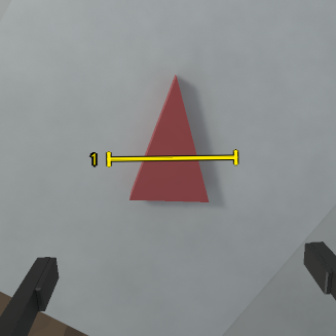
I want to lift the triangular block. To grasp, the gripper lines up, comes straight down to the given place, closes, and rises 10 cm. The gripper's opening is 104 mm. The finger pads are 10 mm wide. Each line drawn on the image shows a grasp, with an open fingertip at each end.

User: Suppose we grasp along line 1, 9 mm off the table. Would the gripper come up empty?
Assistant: No
